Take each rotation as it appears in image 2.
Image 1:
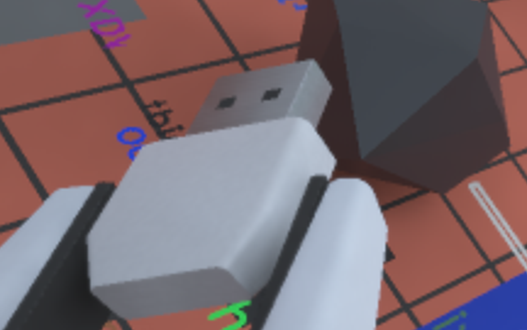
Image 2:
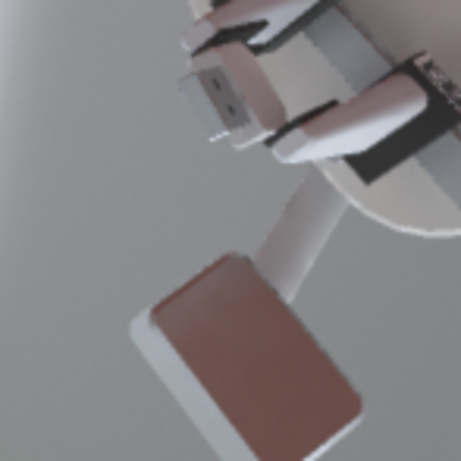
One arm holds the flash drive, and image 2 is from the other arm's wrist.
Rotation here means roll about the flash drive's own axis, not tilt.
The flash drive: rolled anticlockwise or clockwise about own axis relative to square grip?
clockwise
